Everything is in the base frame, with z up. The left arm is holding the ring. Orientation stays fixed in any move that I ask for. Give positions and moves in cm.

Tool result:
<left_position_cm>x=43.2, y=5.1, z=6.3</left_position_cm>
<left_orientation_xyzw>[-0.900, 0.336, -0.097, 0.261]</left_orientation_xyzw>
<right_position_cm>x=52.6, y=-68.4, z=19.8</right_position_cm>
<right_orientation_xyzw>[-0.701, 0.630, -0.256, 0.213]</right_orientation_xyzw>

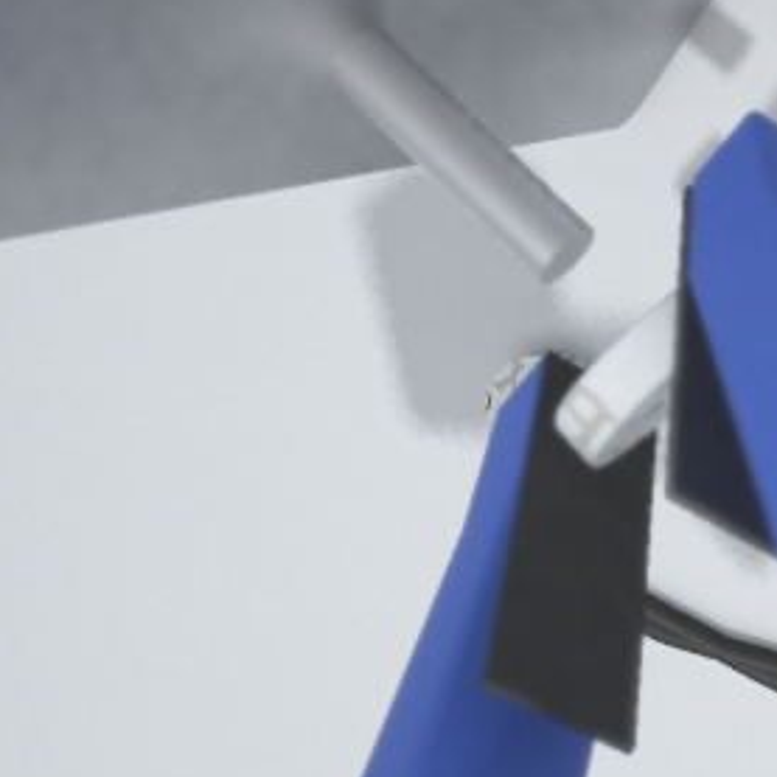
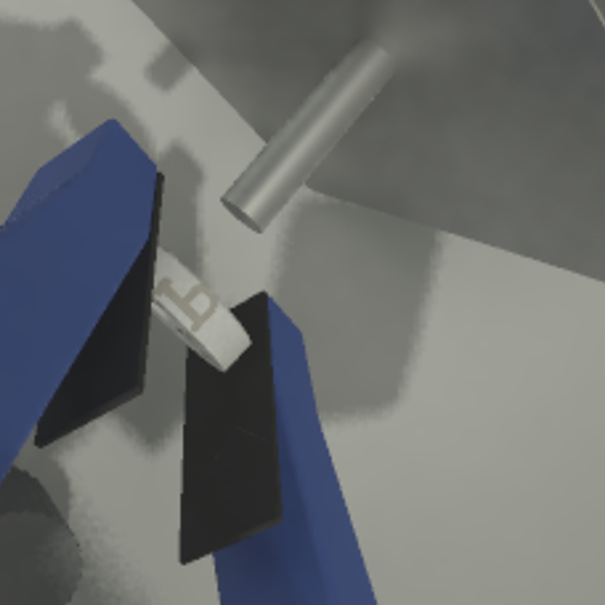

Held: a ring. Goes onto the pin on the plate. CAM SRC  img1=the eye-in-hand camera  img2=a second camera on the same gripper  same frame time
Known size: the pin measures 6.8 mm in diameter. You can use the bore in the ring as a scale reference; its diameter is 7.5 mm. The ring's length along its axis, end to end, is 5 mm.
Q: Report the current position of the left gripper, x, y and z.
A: x=43.2, y=5.1, z=6.3

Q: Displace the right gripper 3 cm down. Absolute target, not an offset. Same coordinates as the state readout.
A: x=52.6, y=-68.4, z=16.8
